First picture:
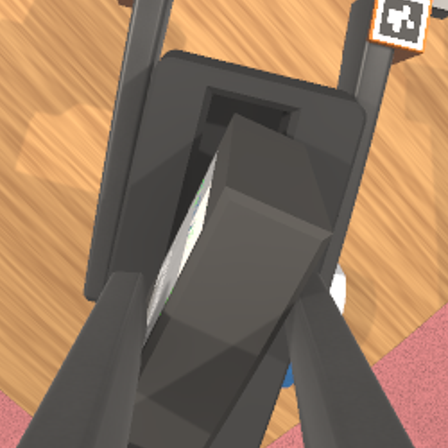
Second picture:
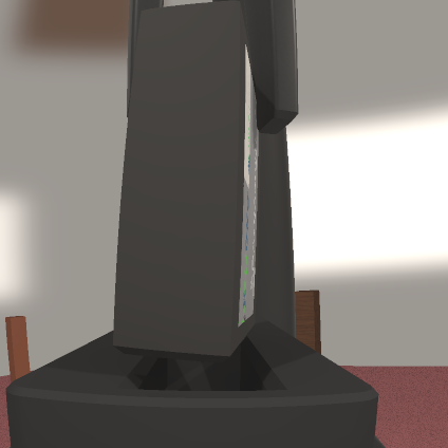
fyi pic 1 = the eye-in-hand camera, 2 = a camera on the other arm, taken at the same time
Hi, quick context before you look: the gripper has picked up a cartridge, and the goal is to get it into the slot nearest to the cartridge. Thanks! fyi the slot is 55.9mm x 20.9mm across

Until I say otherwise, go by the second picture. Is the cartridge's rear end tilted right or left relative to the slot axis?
Right
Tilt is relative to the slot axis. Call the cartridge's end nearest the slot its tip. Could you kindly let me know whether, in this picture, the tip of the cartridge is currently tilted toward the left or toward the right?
The tip is tilted toward the left.
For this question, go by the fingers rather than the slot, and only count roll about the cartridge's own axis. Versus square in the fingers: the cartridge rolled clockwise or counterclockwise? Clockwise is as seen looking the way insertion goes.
Clockwise
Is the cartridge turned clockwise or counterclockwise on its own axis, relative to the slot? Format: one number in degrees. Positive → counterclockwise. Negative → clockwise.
-11
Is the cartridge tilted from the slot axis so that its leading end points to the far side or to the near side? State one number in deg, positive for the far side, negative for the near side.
0
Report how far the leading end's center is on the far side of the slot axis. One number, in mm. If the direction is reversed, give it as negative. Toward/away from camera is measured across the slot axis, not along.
+3
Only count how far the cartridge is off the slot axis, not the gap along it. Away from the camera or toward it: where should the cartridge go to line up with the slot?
Toward it
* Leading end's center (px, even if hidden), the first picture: [223, 220]
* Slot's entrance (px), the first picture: [225, 206]
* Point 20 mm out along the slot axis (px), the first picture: [226, 234]
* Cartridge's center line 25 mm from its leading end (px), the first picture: [219, 257]
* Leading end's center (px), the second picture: [202, 338]
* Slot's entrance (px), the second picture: [203, 354]
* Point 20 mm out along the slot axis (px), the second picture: [203, 261]
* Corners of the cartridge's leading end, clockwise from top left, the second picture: [124, 353], [192, 325], [249, 329], [221, 363]
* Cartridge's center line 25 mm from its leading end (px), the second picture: [207, 226]
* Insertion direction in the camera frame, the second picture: [-0.01, 1.00, -0.07]
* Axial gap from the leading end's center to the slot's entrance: 3 mm
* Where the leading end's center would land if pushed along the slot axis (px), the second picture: [202, 352]
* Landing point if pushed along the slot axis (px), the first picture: [223, 216]
